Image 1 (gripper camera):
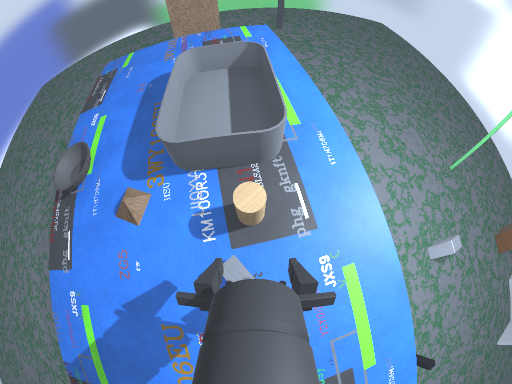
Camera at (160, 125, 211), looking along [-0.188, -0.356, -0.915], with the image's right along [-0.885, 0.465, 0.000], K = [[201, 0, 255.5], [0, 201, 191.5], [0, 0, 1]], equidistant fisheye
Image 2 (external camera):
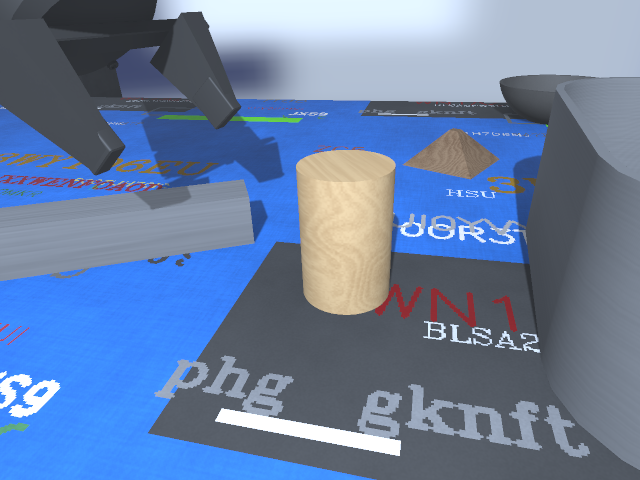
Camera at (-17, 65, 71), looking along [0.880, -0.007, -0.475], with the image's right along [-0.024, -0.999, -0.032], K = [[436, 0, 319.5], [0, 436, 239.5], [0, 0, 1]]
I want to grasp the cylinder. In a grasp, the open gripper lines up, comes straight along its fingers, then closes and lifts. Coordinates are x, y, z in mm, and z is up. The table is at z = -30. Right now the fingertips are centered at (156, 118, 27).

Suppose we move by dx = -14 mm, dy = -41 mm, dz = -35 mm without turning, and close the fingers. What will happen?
The fingers miss it, and close on air.
